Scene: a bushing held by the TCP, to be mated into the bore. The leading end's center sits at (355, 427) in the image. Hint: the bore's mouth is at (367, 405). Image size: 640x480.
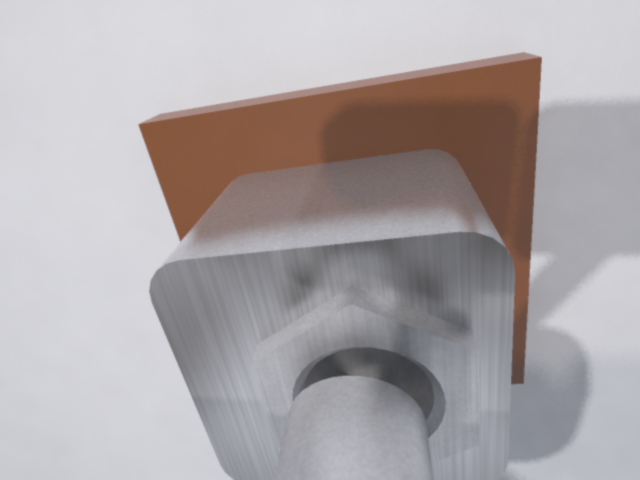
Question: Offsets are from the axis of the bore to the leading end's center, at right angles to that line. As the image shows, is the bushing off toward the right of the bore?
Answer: No
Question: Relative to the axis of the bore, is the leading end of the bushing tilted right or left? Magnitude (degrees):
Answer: 0°
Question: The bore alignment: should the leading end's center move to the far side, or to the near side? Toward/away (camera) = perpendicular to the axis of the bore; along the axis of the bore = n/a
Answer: Far side
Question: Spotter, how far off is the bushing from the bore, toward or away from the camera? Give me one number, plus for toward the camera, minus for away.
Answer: +1 mm
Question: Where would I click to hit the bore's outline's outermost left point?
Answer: (301, 400)
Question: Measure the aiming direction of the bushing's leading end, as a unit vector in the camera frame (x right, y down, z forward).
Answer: [0.11, -0.46, 0.88]
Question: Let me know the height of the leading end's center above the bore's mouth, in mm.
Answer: 7 mm
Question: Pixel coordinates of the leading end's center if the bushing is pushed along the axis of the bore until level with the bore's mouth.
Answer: (357, 401)
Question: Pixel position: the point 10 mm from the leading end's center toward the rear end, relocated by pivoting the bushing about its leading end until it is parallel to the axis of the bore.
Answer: (353, 475)
